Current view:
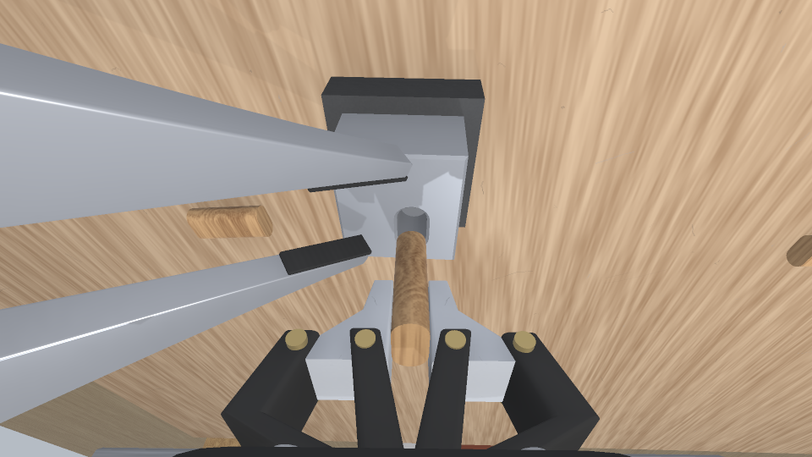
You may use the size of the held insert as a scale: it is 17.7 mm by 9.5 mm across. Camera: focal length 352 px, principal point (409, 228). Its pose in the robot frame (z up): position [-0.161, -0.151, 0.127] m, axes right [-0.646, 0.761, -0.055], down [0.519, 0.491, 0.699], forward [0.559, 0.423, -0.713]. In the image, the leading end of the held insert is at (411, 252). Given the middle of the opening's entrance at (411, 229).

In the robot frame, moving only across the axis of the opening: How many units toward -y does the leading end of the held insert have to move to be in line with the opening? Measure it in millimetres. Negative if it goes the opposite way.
1.1
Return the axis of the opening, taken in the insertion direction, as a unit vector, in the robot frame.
[0.00, 0.00, -1.00]
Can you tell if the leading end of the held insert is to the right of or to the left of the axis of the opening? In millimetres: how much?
right, 0.3 mm
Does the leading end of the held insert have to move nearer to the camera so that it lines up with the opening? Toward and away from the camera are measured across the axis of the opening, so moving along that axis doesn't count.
yes
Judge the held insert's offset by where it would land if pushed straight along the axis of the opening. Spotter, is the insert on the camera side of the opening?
No
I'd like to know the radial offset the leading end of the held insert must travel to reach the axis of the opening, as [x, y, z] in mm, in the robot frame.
[-0.9, -1.1, 0.0]
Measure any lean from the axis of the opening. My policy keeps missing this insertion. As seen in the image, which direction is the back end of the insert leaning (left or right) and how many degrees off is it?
Right, 2 degrees
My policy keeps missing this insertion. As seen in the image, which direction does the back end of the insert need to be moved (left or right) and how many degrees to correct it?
Left, 2 degrees
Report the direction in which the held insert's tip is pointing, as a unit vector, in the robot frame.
[0.13, 0.05, -0.99]
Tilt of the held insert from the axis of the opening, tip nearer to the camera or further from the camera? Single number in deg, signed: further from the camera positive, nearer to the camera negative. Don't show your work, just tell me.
8
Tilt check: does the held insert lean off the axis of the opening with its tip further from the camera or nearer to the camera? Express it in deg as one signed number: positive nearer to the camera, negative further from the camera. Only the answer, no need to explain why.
-8
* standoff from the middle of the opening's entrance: 9.4 mm
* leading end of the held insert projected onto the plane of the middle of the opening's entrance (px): (412, 232)
